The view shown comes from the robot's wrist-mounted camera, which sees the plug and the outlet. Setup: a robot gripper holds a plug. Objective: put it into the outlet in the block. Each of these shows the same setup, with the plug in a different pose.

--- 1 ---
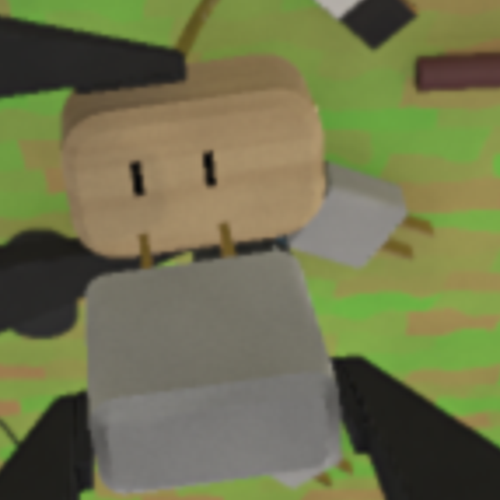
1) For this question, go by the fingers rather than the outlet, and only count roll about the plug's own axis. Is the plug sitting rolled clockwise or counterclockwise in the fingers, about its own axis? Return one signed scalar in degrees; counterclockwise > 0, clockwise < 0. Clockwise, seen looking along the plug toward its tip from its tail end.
0
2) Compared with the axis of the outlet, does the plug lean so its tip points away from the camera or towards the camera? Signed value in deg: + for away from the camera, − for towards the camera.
0
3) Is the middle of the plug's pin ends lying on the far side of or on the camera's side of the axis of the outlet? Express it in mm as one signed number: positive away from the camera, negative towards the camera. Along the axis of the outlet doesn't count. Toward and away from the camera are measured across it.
0.0
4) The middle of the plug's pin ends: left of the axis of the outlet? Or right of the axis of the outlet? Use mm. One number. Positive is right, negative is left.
0.0
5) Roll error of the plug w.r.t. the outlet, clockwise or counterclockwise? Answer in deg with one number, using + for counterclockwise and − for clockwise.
0
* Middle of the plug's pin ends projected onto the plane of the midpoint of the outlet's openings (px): (173, 174)

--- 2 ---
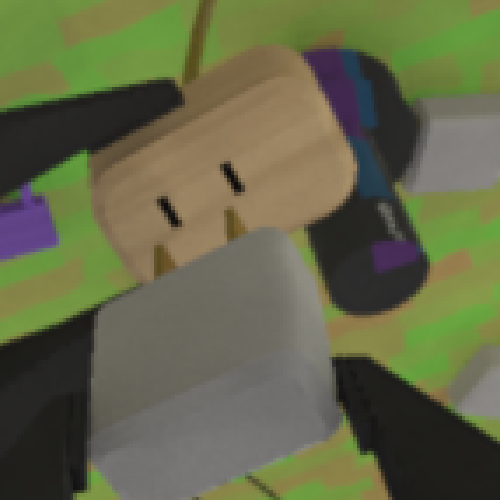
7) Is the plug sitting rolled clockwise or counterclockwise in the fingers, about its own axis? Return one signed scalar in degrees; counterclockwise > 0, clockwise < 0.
23
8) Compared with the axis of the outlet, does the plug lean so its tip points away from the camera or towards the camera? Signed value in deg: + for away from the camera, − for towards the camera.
-1
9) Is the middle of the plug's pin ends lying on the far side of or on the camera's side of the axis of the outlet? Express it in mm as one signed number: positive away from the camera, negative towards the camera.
-4.8
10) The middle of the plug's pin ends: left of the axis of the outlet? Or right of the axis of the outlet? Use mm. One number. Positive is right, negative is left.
-1.5
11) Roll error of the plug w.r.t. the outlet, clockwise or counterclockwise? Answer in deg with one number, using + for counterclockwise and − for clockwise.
1
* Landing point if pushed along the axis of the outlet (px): (186, 173)

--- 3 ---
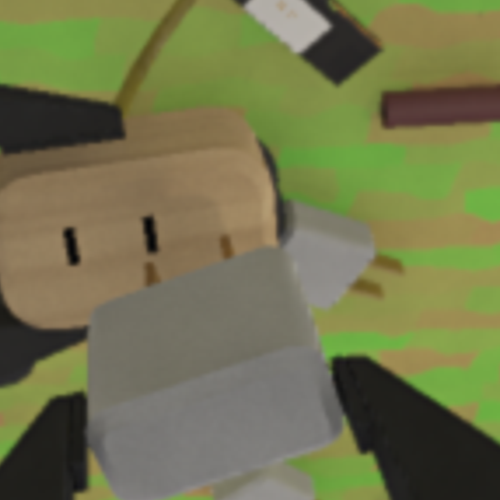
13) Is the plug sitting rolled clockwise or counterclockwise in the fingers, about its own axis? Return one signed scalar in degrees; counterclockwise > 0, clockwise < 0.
13
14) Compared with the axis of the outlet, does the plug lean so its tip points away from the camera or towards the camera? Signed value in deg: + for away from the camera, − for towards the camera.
5
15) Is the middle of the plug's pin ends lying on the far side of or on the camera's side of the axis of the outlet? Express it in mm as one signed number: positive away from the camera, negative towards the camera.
5.5
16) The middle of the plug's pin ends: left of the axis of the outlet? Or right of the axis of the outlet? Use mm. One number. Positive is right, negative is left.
12.1
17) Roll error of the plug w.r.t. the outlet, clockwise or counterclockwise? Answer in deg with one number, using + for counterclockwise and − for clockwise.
13
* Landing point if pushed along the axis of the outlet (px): (190, 258)

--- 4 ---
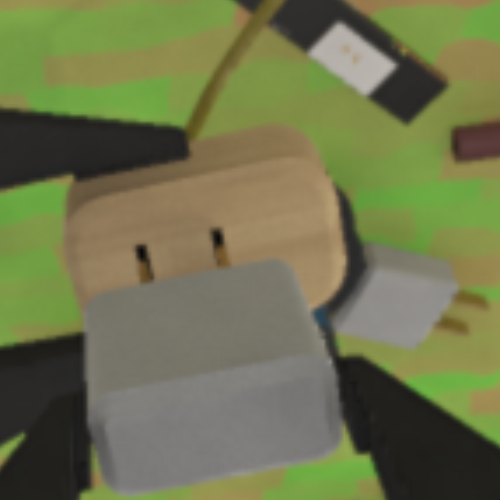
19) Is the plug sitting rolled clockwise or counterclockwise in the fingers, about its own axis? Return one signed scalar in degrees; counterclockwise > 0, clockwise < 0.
3
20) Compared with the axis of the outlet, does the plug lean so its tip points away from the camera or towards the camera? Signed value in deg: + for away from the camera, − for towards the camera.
2
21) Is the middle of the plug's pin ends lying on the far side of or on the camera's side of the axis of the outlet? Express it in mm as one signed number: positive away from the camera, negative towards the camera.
0.0
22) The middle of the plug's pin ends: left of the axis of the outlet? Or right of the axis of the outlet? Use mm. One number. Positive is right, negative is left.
0.0
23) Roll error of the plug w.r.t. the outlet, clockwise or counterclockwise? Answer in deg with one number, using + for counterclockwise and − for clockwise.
-2
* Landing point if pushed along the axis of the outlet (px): (181, 255)
